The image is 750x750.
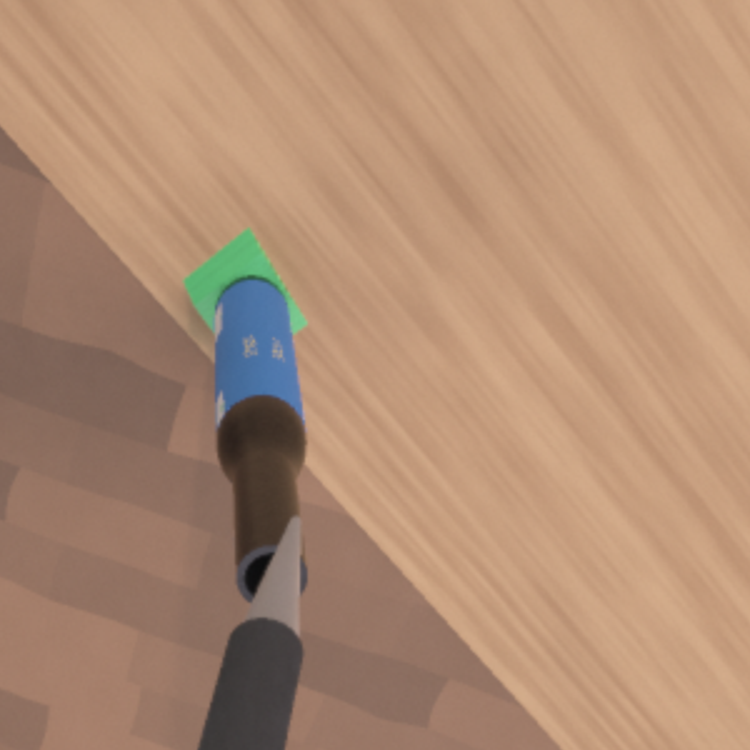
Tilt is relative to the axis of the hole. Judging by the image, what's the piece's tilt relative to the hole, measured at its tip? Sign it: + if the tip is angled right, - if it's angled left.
10°
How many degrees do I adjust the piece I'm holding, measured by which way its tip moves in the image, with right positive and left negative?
-10°
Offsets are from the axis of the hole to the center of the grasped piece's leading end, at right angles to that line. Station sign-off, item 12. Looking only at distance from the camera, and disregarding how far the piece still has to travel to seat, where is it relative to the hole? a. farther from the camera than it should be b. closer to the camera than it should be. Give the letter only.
b
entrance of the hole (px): [271, 578]
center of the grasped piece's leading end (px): [296, 521]
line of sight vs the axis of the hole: 31 deg
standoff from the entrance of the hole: 1.3 mm
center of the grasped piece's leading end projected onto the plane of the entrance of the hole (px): [295, 517]
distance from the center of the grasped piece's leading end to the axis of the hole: 12.6 mm
